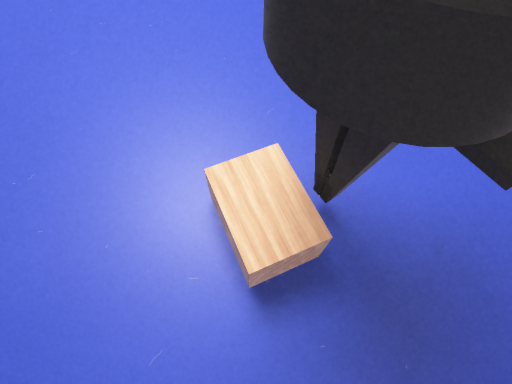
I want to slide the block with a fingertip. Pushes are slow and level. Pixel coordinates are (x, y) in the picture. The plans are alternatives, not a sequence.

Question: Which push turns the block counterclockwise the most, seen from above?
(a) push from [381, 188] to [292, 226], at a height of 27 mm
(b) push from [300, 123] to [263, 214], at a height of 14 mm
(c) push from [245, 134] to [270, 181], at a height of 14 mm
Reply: (b)
